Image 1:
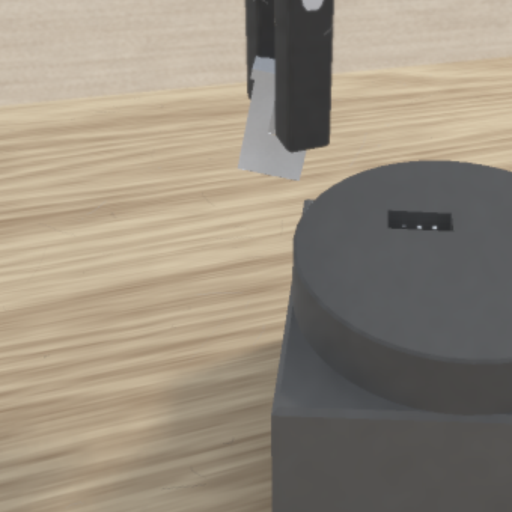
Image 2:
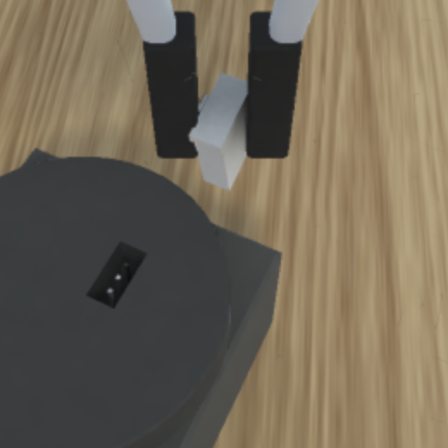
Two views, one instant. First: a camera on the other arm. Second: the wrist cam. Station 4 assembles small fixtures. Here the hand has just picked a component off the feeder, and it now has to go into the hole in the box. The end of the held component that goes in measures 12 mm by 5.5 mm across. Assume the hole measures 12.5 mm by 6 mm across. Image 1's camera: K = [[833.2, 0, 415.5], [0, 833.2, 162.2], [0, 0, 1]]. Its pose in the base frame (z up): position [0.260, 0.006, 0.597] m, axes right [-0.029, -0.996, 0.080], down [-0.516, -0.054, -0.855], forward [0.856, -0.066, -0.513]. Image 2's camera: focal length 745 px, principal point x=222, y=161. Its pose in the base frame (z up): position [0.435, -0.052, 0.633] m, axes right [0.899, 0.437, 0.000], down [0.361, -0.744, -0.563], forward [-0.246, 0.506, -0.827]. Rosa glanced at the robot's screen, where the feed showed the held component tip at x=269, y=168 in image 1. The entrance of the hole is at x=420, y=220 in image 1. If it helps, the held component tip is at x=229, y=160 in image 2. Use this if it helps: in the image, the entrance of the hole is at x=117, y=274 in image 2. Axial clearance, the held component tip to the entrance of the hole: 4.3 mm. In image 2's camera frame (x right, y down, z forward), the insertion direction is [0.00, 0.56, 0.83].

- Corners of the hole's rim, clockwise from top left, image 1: x=387, y=210, x=451, y=213, x=453, y=231, x=387, y=228
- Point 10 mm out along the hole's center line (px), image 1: x=424, y=176
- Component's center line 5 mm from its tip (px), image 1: x=274, y=147
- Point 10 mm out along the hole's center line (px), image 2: x=110, y=249
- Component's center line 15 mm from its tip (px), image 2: x=223, y=126
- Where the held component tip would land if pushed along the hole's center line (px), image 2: x=229, y=172
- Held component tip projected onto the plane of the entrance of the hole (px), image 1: x=270, y=187
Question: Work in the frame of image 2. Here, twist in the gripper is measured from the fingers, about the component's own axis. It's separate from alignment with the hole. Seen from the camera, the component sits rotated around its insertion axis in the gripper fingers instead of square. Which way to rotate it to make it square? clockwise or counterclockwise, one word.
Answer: counterclockwise
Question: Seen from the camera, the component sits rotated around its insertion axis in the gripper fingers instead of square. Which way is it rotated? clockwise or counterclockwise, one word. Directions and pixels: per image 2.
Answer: clockwise
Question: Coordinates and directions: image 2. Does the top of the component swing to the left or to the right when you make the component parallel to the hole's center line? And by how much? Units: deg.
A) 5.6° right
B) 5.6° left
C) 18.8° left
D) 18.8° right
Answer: A
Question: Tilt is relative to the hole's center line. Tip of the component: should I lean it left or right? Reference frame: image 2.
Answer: Left.
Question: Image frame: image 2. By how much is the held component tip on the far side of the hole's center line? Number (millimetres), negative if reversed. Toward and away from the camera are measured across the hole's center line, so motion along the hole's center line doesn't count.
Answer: 20
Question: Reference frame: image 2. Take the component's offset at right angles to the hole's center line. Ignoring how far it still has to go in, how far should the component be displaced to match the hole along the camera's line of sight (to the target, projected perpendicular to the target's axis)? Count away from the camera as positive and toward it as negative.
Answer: -20 mm
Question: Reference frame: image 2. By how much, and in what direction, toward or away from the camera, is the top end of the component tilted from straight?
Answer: 9.3° toward the camera
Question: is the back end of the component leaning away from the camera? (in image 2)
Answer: no
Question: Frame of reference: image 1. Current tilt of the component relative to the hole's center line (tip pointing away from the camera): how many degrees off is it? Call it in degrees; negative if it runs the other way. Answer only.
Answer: -0.2
